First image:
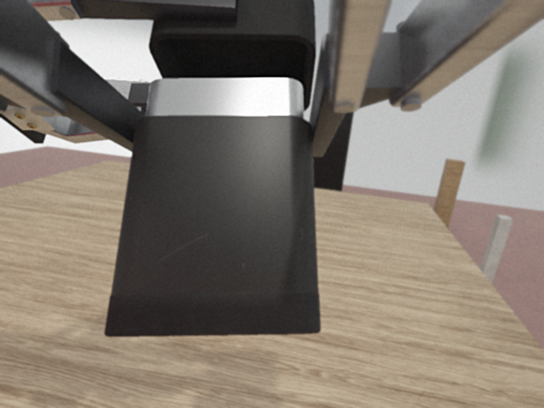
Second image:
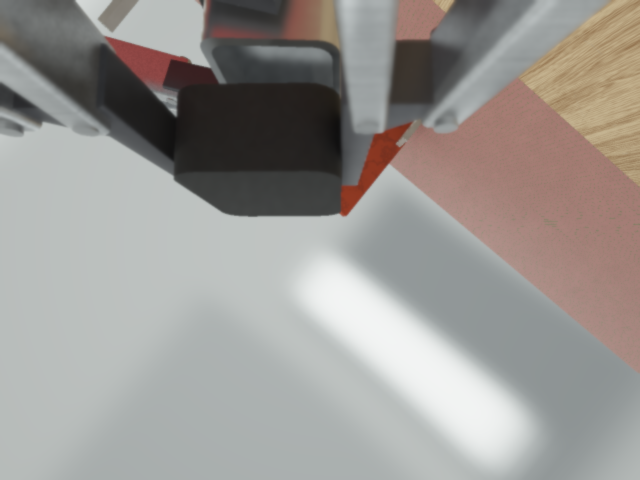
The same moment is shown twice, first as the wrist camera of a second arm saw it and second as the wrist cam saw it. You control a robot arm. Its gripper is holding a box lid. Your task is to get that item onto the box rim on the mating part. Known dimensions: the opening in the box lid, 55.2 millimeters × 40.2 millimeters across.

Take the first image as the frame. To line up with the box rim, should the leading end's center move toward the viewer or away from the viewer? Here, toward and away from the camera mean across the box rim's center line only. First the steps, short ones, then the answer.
The first image: leading end at (237, 81), box rim at (232, 111)
The second image: leading end at (273, 129), box rim at (281, 92)
Let g be the gap along the axis, d the offset away from the first image's camera, and s the offset to the right in the first image
s ≈ 1.6 mm
In the first image it looks 11.8 mm out along the axis: 0.83 g - 0.55 d = 11.8
In the second image it looks -2.1 mm across the axis (right is positive): 0.94 d + 0.33 s = -2.1
Solving: g = 12.4 mm, d = -2.8 mm
Final answer: Away
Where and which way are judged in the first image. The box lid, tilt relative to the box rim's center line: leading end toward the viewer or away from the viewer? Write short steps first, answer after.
Leading end at (237, 81)
20 mm back along its center line: (240, 42)
If it were straight, that would be at (239, 41)
The difference has a component of 1.5 px away from the viewer
At about 1.84 px/mm, that's 1.5 / 1.84 = 0.8 mm
Its tail end leans asin(0.8 / 20) = 2° that way, so its leading end points toward the viewer
Final answer: Toward
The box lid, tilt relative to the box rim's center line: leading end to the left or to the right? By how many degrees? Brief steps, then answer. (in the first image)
Leading end at (237, 81)
20 mm back along its center line: (240, 42)
If it were straight, that would be at (239, 41)
The difference has a component of 1.3 px to the right
At about 2.43 px/mm, that's 1.3 / 2.43 = 0.5 mm
Its tail end leans asin(0.5 / 20) = 1° that way, so its leading end points to the left
Final answer: 1° left
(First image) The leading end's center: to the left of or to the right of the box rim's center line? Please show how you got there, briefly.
Leading end at (237, 81), box rim at (232, 111)
Gap along the axis ≈ 12.3 mm
Pushed straight on, it lands at (236, 107)
Its miss has a component of 4.3 px to the right
Scale that way ≈ 2.61 px/mm
Offset = 4.3 / 2.61 = 1.6 mm
Final answer: Right
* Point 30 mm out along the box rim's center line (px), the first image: (235, 50)
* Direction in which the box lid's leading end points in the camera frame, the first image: [-0.01, 0.93, -0.36]
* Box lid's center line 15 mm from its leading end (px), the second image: (272, 173)
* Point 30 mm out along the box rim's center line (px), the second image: (276, 179)
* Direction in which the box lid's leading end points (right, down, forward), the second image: [-0.01, -0.99, 0.13]
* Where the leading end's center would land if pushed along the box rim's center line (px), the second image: (275, 94)
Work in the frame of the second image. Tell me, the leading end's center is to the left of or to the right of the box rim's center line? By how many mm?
2.1 mm left
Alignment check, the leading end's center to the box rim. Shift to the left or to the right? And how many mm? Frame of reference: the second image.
2.1 mm right
